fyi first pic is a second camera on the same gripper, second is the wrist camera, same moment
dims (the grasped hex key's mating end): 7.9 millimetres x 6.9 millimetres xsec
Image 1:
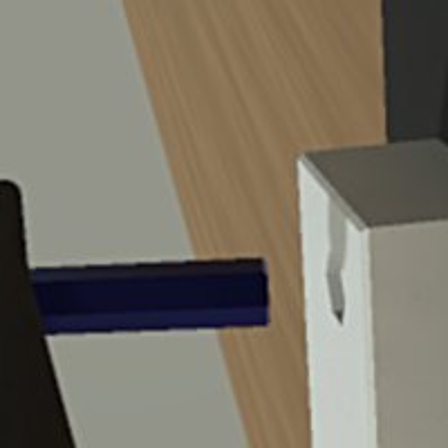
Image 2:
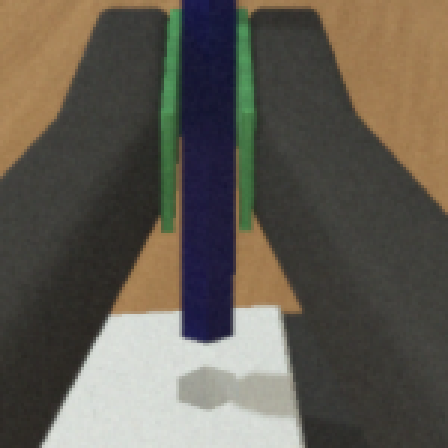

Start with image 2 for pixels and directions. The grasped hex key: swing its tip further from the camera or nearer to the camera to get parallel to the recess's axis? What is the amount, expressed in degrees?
9° further
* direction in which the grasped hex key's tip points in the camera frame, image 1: [0.99, -0.06, -0.09]
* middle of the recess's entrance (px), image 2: [207, 387]
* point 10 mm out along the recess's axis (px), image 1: [249, 296]
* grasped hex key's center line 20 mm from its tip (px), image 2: [208, 180]
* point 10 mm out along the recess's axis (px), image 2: [208, 319]
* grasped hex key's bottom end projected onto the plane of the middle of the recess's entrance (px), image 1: [333, 284]
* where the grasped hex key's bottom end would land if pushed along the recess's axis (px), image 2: [207, 382]
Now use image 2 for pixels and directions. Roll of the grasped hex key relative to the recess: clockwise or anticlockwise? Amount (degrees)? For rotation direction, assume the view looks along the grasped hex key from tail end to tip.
3° clockwise
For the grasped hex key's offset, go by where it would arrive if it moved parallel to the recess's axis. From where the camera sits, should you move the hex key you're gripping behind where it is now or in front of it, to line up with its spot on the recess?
In front
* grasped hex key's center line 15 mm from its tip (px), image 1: [137, 297]
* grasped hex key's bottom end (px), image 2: [207, 331]
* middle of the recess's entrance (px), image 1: [335, 287]
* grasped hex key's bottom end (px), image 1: [268, 291]
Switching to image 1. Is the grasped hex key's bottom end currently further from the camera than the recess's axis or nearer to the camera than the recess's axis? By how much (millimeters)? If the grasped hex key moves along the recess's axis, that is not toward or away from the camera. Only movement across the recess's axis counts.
0.9 mm further
